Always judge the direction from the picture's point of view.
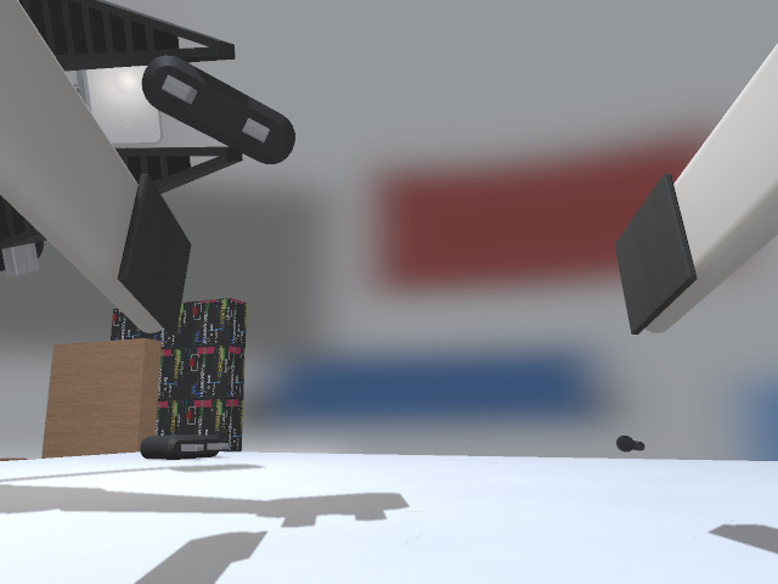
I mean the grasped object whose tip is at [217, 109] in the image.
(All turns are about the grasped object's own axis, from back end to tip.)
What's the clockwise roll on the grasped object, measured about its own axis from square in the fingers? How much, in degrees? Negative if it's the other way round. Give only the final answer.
29

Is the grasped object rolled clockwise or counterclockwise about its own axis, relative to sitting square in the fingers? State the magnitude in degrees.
Clockwise, 29°
